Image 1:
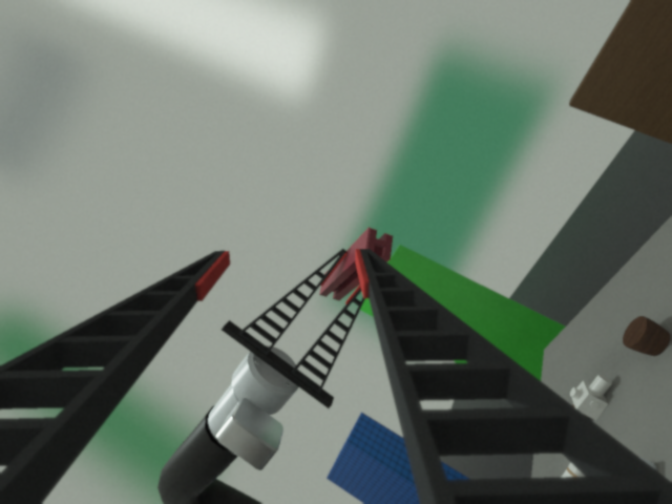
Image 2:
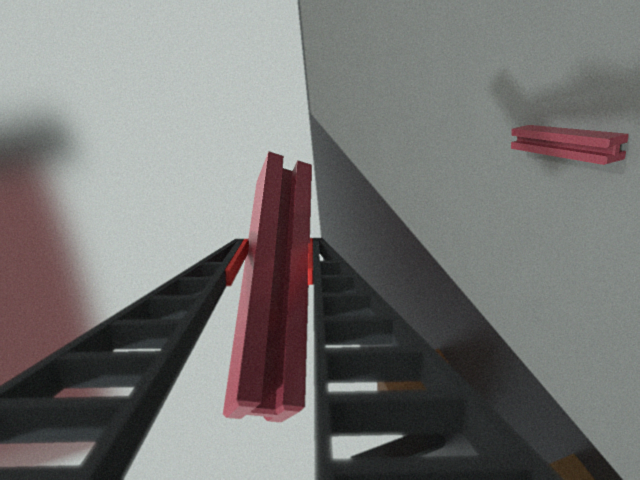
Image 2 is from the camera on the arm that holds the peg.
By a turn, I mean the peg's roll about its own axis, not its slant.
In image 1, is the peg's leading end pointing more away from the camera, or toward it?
Toward
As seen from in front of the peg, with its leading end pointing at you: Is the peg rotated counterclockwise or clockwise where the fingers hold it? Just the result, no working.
Counterclockwise
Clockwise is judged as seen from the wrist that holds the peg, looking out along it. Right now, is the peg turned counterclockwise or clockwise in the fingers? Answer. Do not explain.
Clockwise
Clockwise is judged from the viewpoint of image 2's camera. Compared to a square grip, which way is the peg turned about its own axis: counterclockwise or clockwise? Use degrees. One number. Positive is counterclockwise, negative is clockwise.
-22
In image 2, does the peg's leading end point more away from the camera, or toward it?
Away
